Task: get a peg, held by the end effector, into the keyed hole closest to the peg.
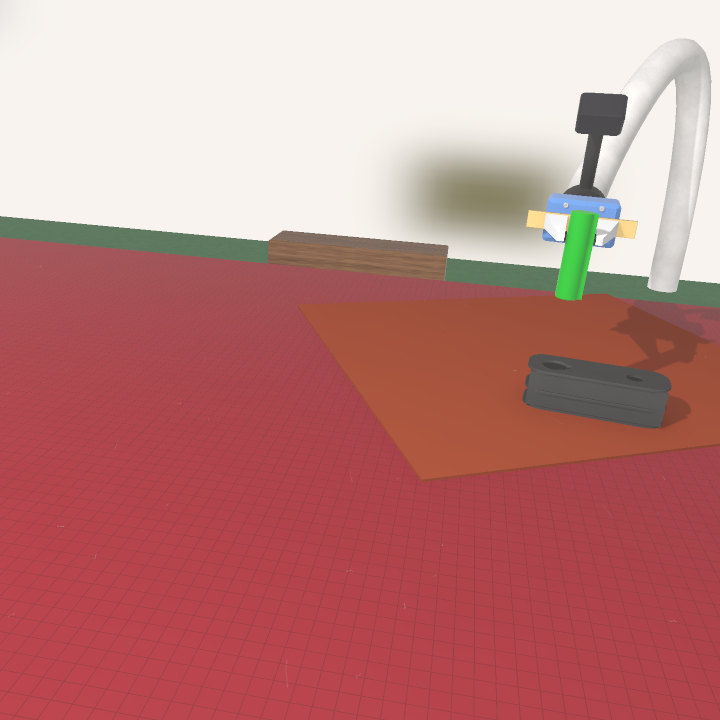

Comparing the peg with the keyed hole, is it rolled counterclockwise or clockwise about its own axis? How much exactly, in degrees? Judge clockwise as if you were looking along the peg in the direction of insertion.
0°

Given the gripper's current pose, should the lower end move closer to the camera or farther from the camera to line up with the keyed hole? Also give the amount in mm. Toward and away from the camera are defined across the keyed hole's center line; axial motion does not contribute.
Unclear from this view: somewhere between 0 mm and 12 mm farther. I'd look again from closer, or from another side.
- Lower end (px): (566, 297)
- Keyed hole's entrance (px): (555, 365)
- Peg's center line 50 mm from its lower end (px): (576, 243)
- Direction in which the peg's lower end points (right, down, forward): [-0.07, 0.92, 0.39]
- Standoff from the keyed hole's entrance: 70 mm
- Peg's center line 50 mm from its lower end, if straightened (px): (575, 243)
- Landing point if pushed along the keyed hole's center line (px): (553, 367)
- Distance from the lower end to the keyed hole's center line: 8 mm
